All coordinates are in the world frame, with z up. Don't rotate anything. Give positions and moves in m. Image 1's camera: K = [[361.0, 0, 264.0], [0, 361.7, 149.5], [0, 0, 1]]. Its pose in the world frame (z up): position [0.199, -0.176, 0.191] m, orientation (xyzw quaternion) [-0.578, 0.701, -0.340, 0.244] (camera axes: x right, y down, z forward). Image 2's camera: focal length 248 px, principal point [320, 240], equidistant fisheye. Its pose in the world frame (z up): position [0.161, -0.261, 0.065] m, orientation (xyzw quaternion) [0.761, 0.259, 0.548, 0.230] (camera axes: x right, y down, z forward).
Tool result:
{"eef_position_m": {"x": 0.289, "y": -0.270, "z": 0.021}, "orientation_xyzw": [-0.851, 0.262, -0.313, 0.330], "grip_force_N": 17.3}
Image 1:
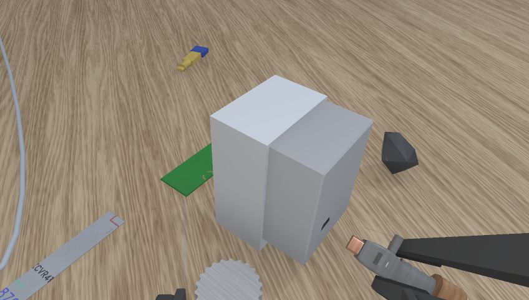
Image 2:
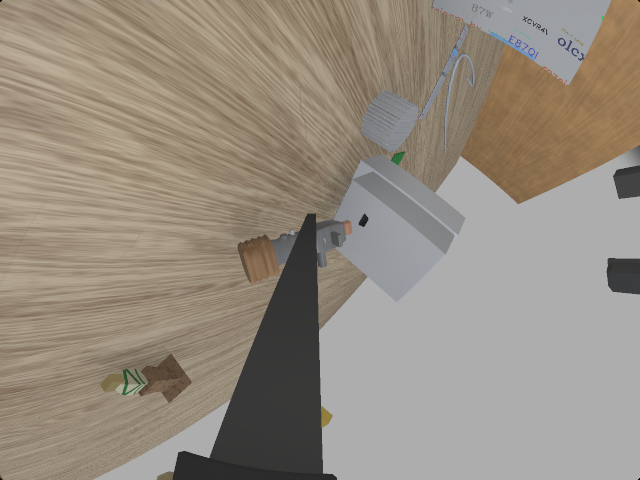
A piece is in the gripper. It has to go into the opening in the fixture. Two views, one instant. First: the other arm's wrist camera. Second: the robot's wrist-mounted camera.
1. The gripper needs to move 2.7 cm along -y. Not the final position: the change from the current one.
{"x": 0.000, "y": -0.027, "z": 0.000}
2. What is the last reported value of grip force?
17.3 N
